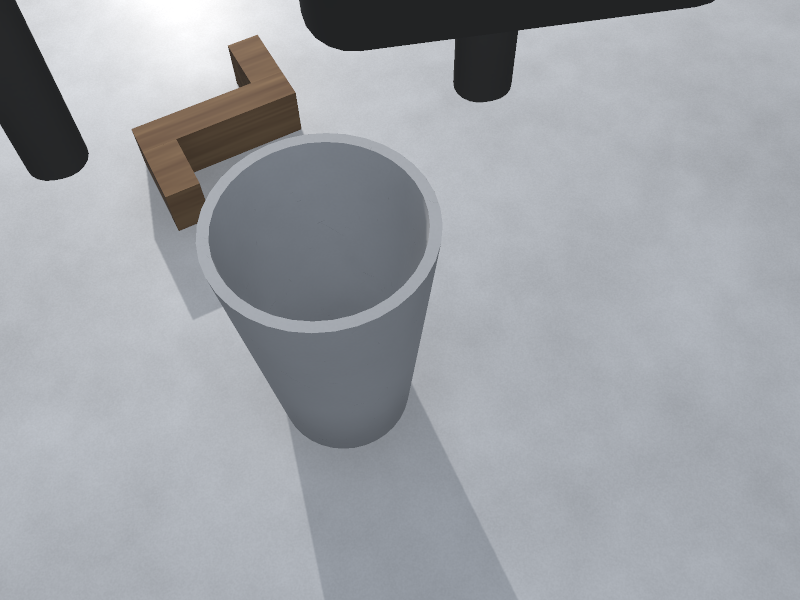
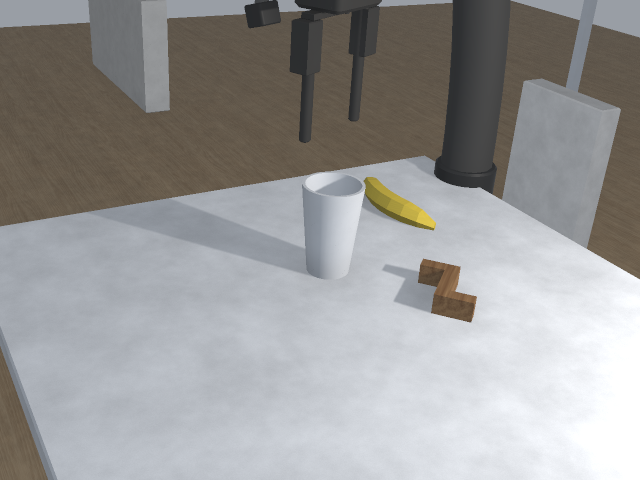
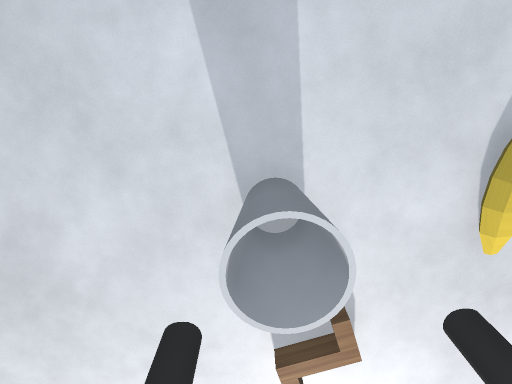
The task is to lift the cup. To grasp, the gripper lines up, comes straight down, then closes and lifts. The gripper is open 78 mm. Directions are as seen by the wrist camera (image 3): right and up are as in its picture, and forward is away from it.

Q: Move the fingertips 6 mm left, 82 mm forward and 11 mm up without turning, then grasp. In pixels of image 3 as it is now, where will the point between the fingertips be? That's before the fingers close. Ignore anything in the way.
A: [283, 251]

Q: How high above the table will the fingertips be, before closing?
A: 79 mm

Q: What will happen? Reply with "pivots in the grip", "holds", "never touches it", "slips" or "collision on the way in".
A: holds

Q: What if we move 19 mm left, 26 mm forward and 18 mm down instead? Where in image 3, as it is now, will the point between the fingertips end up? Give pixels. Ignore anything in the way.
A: [261, 346]

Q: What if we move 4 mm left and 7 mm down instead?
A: [310, 346]
